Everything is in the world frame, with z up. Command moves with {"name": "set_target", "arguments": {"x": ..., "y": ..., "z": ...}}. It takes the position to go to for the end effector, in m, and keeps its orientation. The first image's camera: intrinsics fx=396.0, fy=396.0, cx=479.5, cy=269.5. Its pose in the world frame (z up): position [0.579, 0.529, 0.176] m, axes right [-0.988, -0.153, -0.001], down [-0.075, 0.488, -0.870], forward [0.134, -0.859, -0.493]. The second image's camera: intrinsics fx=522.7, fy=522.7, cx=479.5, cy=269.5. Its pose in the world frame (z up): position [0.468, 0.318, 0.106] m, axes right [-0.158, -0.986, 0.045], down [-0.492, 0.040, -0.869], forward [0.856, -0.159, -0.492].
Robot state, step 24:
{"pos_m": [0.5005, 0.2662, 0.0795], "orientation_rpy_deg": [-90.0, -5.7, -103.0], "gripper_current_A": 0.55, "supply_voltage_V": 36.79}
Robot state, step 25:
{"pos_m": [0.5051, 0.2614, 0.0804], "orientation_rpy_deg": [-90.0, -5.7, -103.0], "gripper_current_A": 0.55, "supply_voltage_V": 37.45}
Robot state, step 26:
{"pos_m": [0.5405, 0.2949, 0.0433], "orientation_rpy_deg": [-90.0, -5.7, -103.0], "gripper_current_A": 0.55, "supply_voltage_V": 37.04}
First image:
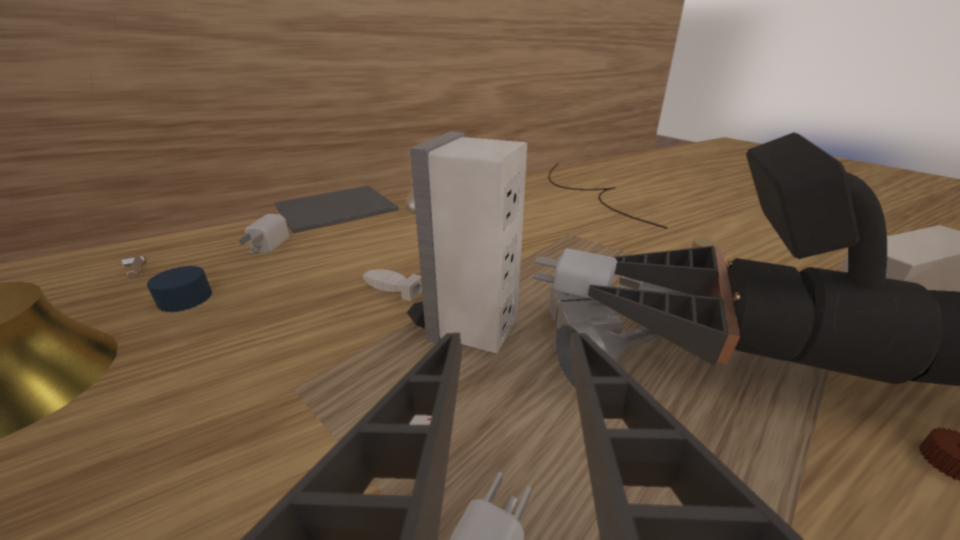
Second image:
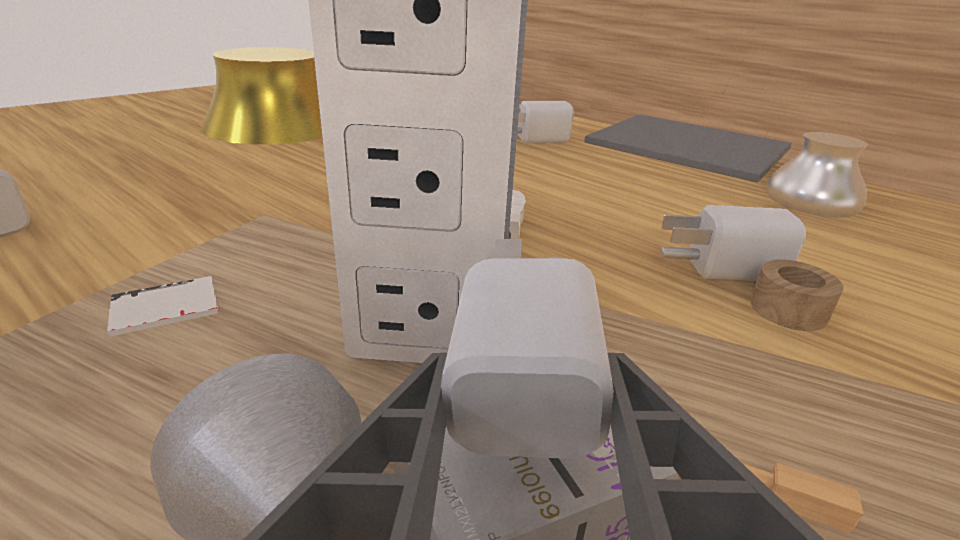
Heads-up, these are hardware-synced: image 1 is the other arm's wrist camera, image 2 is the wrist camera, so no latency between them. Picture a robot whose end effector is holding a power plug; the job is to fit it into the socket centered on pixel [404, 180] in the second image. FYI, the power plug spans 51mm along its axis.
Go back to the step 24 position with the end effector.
{"name": "set_target", "arguments": {"x": 0.5005, "y": 0.2662, "z": 0.0795}}
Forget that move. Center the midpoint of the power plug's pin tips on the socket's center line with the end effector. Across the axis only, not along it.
{"name": "set_target", "arguments": {"x": 0.5479, "y": 0.3270, "z": 0.0592}}
